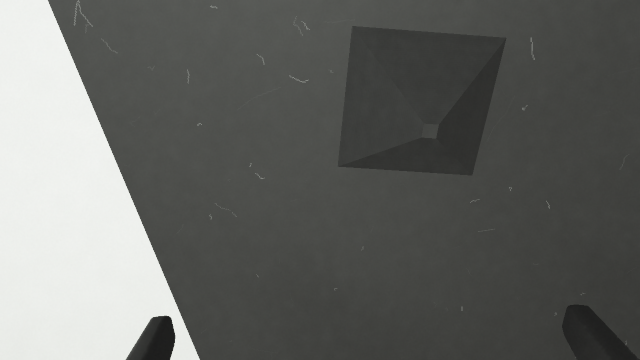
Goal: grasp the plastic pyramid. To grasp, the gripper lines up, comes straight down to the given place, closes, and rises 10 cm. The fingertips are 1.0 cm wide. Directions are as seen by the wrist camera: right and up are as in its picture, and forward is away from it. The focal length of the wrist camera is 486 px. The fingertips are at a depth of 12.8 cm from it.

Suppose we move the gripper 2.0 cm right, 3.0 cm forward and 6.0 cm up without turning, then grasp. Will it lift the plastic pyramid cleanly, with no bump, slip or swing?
No
